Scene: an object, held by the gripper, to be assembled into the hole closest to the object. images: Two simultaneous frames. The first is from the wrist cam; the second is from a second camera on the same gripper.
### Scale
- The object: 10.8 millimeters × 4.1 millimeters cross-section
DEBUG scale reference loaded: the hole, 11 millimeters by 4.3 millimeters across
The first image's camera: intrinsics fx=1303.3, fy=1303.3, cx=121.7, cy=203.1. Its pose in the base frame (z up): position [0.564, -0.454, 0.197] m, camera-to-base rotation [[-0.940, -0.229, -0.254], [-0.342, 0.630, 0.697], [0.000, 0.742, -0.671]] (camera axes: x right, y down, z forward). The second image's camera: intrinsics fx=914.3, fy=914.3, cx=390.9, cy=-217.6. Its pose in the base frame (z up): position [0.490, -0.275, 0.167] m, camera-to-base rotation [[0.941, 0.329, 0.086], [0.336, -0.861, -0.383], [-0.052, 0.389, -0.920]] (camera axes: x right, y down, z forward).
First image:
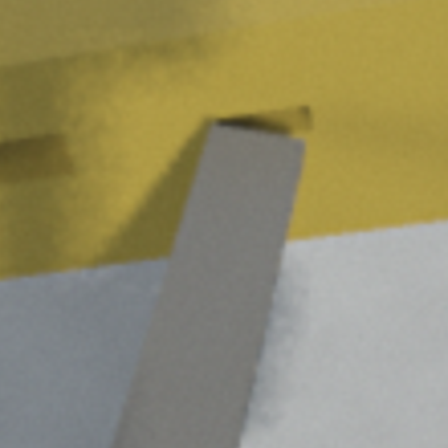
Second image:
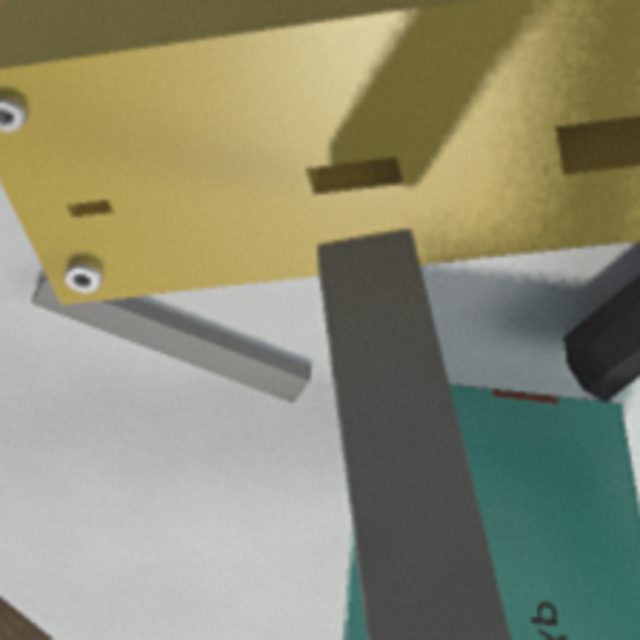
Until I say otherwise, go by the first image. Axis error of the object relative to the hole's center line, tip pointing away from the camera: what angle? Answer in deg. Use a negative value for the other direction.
7
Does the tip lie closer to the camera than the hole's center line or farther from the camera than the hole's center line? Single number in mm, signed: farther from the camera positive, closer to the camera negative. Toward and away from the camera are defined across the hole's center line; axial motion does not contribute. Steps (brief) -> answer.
The first image: tip at (258, 141), hole at (265, 124)
The second image: tip at (363, 242), hole at (354, 176)
Let g be the gap along the axis, d the offset away from the first image's camera, and s the offset to the right in the first image
s ≈ -1.0 mm
In the first image it looks 1.8 mm out along the axis: 0.7 g + 0.71 d = 1.8
In the second image it looks 6.8 mm out along the axis: 0.72 g - 0.67 d + 0.17 s = 6.8
Solving: g = 6.3 mm, d = -3.7 mm
Answer: -3.7
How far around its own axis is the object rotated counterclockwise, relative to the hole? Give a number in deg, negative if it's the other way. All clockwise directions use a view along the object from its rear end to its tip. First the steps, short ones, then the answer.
Across its tip, its midline runs from (218, 135) to (299, 148)
Matched to the hole, that would run from (218, 141) to (299, 142)
So it's rolled about 12° clockwise
Answer: -12
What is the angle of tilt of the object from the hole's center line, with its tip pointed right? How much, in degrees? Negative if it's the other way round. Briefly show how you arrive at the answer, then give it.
Tip at (258, 141)
30 mm back along its center line: (207, 333)
If it were straight, that would be at (279, 357)
The difference has a component of 69.5 px left
At about 10.18 px/mm, that's 69.5 / 10.18 = 6.8 mm
Its rear end leans asin(6.8 / 30) = 13° that way, so its tip points right
Answer: 13
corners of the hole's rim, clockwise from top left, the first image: (216, 119), (309, 105), (313, 130), (222, 144)
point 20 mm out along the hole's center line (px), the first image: (278, 253)
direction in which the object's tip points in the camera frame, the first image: [0.24, -0.66, 0.71]
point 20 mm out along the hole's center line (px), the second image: (336, 336)
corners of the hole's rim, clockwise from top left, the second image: (305, 168), (396, 156), (404, 184), (314, 195)
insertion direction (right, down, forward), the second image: [0.05, -0.39, 0.92]
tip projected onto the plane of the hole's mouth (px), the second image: (367, 198)
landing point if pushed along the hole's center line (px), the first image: (254, 104)
